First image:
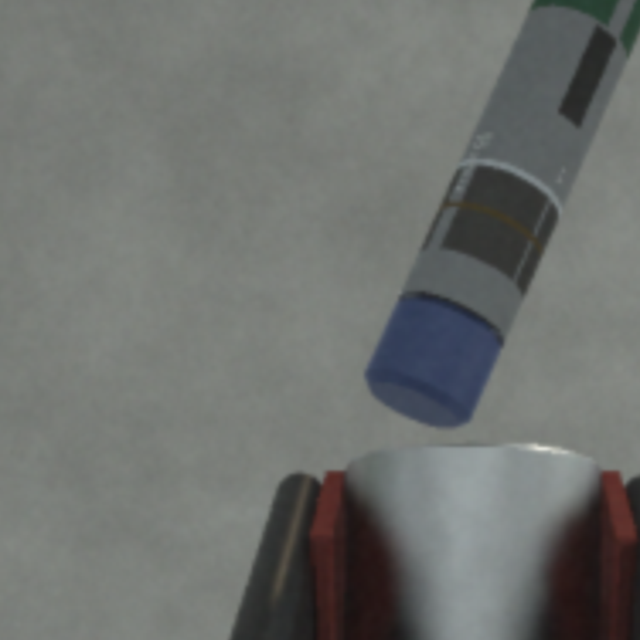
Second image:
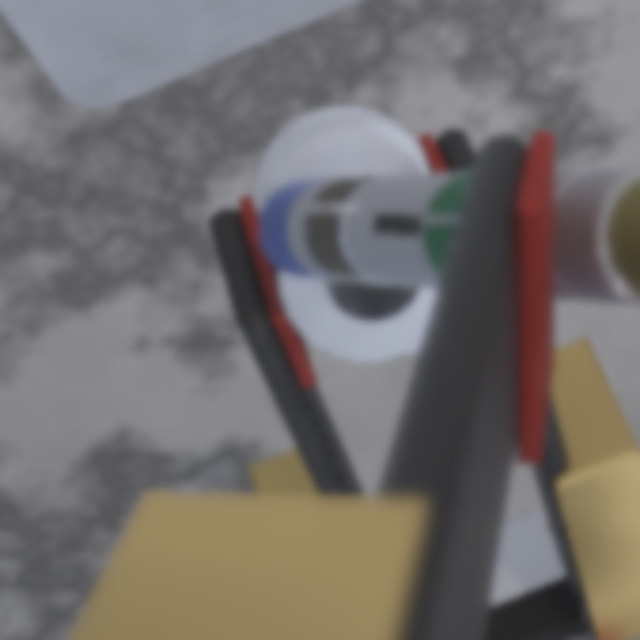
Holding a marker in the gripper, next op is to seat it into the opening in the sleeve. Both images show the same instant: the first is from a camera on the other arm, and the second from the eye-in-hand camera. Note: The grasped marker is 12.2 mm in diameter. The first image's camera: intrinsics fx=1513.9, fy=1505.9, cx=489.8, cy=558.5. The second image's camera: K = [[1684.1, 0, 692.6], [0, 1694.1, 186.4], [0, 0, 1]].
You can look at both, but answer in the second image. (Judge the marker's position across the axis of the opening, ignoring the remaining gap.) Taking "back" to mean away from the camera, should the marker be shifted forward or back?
back
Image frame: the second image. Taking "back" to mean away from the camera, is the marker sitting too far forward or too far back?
too far forward
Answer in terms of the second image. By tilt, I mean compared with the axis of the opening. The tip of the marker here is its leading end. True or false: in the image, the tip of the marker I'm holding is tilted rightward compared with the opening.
False
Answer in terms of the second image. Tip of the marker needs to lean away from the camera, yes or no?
No
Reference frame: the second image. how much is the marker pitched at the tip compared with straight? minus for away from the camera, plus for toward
-7°
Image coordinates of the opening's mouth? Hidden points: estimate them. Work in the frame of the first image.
(473, 465)
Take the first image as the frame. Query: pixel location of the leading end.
(413, 405)
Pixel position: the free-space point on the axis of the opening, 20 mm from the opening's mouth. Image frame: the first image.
(474, 264)
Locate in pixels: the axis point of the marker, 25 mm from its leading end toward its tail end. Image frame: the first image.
(504, 201)
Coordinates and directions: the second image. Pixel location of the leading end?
(303, 228)
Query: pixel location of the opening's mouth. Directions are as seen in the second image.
(374, 274)
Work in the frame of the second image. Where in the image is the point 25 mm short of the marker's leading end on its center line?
(389, 230)
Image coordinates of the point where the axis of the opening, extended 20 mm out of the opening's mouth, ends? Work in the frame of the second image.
(390, 320)
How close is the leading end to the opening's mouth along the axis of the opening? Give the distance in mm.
8.3 mm
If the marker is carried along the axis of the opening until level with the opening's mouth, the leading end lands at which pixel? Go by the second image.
(299, 212)
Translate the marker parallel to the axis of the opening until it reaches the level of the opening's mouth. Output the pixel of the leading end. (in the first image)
(413, 484)
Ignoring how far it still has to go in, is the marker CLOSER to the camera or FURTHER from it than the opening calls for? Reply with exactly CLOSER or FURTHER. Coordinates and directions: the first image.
FURTHER
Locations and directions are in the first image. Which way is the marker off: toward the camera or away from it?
Away from the camera, 11.3 mm.
